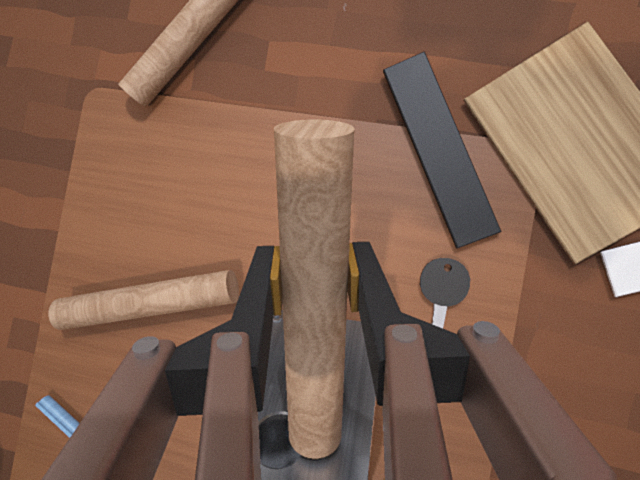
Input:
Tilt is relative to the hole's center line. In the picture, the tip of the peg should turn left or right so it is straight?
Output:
right

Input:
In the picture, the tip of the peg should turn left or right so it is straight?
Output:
right

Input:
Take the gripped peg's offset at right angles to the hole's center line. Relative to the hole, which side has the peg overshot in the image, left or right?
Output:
Right

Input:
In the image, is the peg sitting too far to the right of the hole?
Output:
Yes

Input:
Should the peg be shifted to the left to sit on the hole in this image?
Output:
Yes

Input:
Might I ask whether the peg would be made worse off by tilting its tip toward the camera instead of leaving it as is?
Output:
Yes

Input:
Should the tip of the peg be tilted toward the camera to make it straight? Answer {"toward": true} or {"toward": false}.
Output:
{"toward": false}
